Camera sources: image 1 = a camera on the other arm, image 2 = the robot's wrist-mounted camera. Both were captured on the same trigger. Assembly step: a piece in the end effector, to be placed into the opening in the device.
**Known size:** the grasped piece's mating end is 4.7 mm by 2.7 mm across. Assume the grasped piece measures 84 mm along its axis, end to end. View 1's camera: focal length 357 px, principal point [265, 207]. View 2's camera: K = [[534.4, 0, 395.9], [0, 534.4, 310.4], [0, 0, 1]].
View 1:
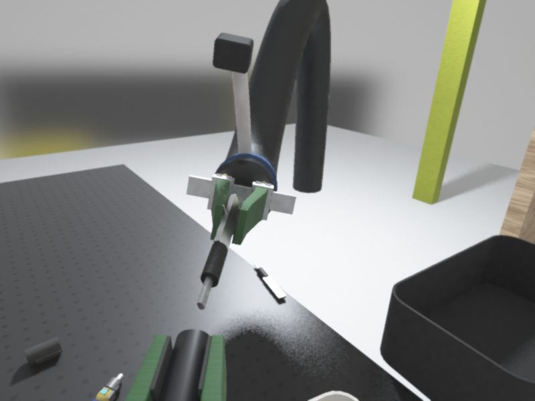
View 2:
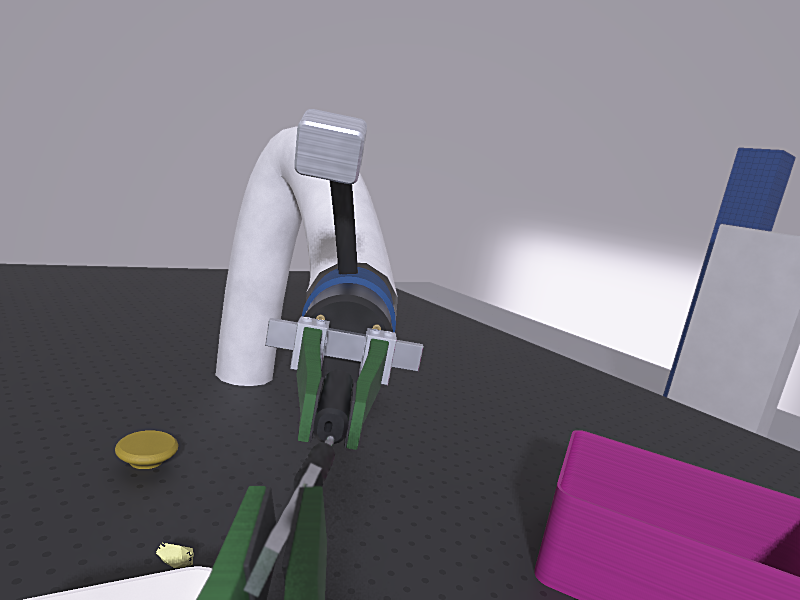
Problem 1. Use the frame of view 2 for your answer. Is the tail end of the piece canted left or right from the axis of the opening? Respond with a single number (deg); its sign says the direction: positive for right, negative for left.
-6
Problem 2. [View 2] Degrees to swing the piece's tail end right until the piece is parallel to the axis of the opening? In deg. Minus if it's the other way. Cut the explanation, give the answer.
6
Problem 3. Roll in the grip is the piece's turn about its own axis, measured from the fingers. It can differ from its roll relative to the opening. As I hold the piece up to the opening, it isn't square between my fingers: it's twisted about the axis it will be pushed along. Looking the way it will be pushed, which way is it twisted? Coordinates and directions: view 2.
Clockwise
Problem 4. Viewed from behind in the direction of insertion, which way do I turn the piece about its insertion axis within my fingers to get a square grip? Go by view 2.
Anticlockwise
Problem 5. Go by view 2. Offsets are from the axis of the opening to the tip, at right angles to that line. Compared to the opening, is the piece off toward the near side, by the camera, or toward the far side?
Toward the near side, 2 mm.
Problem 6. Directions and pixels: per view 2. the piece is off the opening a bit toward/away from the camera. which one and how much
toward, 2 mm
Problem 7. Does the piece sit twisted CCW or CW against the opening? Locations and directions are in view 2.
It sits twisted 15° CW.
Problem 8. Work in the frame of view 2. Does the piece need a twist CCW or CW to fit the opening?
It needs a 15° twist CCW.
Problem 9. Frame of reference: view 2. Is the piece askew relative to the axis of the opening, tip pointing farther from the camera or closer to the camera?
farther
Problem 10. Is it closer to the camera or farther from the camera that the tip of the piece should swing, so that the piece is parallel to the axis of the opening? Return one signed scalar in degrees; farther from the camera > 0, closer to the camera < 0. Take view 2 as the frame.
-8
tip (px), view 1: [200, 306]
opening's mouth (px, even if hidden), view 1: [197, 340]
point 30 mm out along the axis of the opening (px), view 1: [208, 290]
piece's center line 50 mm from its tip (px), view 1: [224, 234]
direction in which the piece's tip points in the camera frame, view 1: [-0.11, 0.54, -0.83]
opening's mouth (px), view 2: [328, 426]
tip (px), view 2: [329, 442]
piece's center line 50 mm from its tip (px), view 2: [298, 501]
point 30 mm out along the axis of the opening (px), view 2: [321, 465]
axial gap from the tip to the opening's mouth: 17 mm
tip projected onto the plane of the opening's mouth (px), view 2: [332, 422]
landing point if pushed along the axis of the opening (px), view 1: [193, 336]
